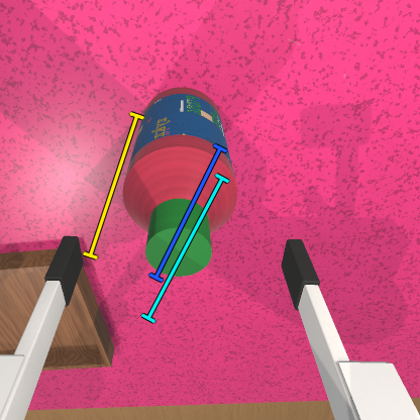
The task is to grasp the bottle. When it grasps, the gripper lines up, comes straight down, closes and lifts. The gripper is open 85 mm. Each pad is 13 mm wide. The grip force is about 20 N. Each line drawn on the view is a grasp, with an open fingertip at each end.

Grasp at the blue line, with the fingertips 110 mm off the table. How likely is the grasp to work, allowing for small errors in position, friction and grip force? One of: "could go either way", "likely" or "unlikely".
likely
